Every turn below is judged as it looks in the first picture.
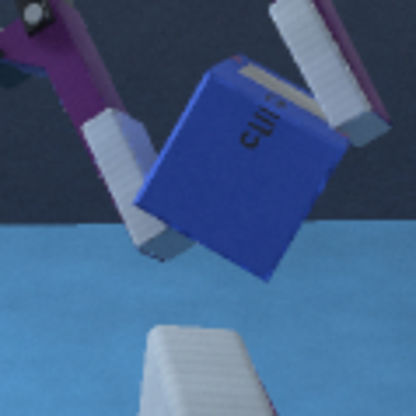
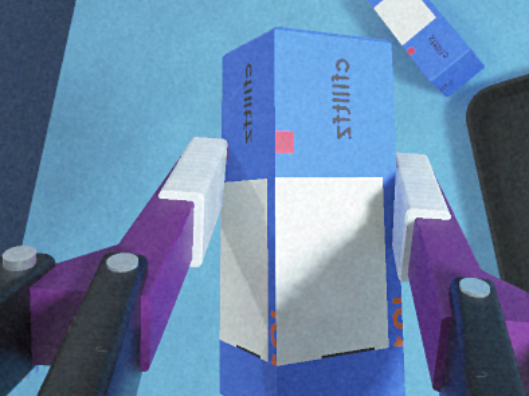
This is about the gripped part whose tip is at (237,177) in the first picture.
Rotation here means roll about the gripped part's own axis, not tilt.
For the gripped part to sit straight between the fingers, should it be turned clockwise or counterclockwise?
clockwise

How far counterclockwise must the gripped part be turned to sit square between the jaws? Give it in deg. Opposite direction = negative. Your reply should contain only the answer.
-28

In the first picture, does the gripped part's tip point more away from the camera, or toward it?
toward
